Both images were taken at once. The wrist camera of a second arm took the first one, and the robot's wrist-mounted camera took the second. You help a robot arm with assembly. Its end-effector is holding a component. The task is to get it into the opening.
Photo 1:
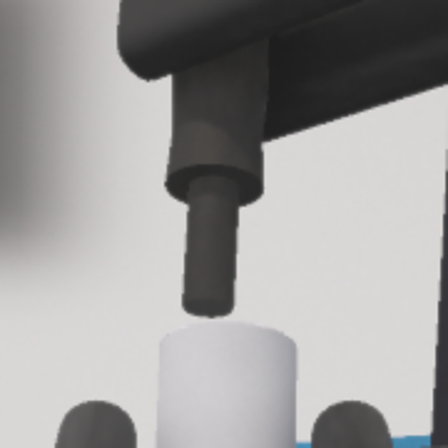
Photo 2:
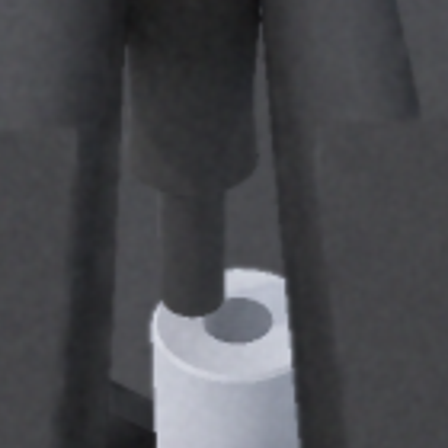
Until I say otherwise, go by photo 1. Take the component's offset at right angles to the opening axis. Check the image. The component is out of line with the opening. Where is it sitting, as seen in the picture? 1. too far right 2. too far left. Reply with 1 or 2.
2
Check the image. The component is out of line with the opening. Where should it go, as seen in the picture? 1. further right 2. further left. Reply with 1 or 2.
1
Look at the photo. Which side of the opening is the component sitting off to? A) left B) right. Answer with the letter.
A
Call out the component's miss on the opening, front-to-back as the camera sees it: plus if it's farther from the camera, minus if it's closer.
-3.2 mm
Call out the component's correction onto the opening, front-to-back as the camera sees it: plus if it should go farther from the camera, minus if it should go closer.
+3.2 mm
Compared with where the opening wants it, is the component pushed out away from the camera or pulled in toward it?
Pulled in
